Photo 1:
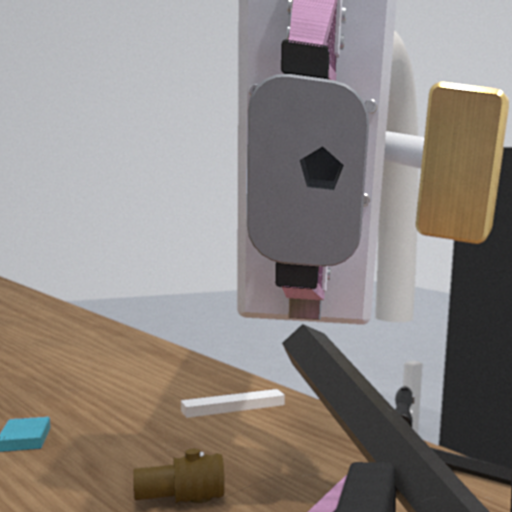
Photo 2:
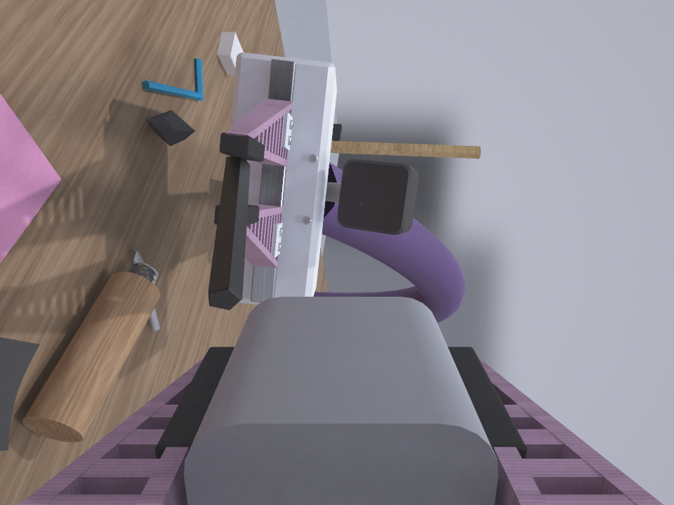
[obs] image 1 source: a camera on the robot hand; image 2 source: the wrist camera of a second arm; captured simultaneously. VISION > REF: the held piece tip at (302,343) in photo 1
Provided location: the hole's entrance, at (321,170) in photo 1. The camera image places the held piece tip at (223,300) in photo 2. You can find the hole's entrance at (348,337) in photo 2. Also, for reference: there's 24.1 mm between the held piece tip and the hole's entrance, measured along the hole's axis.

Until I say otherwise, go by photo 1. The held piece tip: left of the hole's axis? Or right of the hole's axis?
left
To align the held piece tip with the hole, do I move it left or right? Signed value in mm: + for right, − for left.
6
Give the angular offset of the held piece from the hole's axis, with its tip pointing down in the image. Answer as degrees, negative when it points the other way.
-9
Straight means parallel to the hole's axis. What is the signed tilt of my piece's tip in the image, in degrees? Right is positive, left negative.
-23°
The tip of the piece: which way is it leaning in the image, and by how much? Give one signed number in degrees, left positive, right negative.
23°
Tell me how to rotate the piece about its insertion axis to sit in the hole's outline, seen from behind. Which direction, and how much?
Clockwise, 7 degrees
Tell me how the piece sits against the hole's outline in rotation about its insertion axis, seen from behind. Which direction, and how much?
Counterclockwise, 7 degrees
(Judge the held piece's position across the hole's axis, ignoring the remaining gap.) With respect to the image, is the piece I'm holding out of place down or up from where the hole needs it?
down
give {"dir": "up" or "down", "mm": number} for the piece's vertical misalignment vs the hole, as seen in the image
{"dir": "down", "mm": 33}
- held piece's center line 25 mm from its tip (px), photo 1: (354,404)
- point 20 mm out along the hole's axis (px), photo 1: (319,179)
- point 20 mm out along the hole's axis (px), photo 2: (347,300)
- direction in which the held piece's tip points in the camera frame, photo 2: [0.11, 0.68, -0.73]
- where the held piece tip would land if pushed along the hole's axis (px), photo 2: (196,345)
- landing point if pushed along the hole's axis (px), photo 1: (307,309)
